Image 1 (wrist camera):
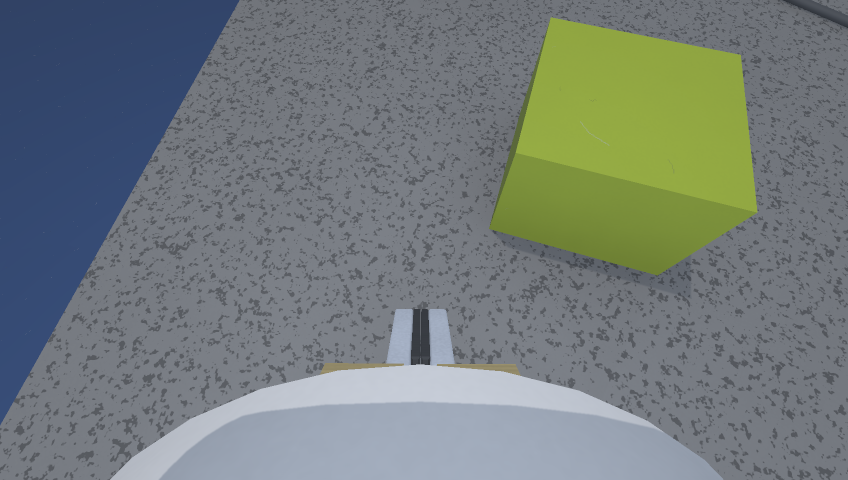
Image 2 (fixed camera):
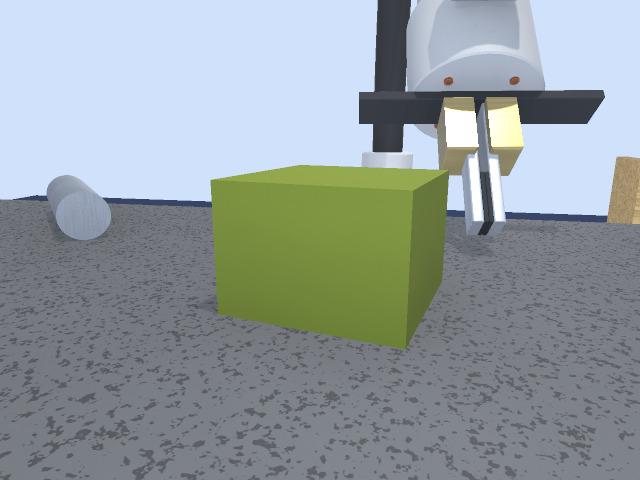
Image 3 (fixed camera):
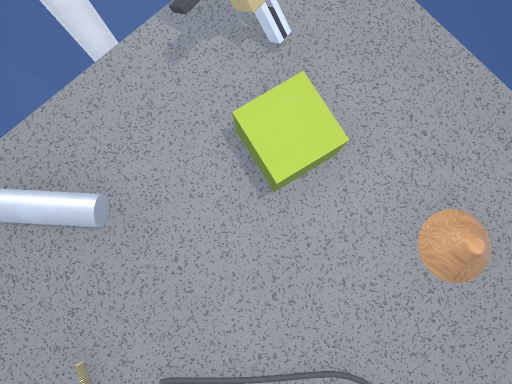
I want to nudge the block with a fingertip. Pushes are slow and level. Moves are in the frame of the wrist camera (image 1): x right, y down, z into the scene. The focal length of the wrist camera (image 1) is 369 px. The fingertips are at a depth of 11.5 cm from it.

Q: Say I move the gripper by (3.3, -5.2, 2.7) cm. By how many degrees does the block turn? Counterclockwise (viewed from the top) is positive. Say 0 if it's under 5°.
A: -20
